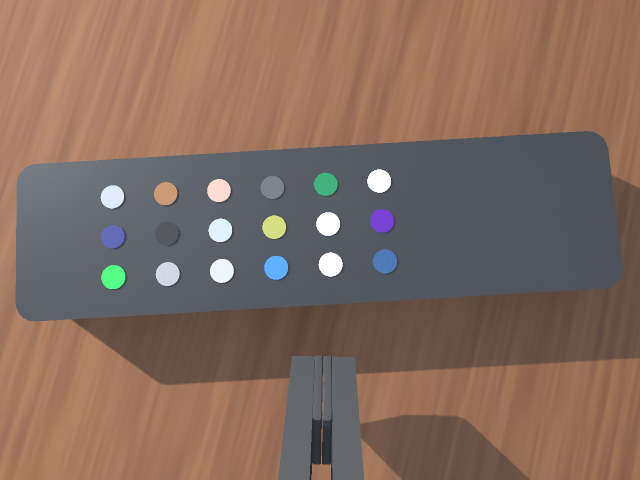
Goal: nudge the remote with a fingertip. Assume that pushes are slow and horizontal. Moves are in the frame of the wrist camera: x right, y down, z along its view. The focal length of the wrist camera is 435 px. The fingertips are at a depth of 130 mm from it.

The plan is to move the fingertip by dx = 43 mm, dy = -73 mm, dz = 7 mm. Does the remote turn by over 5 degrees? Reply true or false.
true
